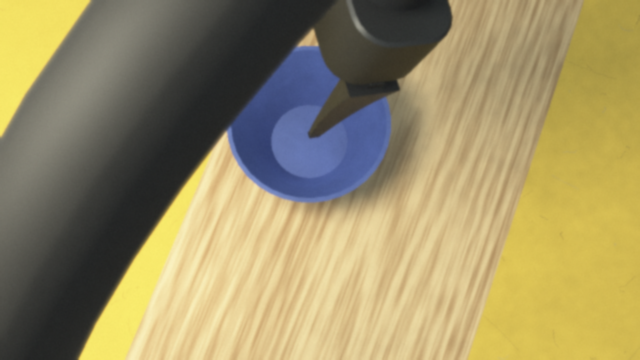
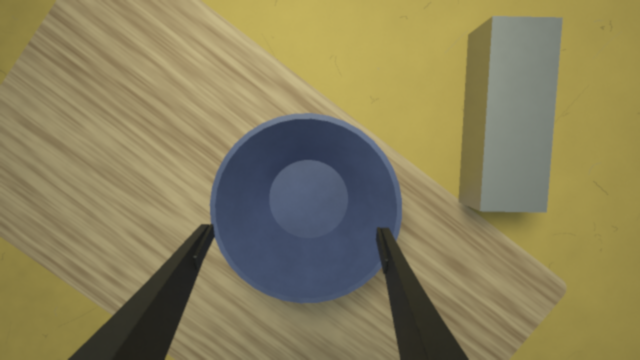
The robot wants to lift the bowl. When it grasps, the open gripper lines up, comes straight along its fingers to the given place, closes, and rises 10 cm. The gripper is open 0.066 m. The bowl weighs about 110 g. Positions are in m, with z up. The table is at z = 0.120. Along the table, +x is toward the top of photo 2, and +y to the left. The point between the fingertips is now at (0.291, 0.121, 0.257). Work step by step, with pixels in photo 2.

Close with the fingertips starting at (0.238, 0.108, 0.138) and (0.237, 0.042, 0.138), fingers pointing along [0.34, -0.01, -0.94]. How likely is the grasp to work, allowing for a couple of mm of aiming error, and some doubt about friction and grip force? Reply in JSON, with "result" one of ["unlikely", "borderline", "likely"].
Open fingertips: (324, 262) and (412, 264)
Their height above the table: 0.018 m
Way in: a finger hits the bowl at (320, 301).
Answer: {"result": "unlikely"}
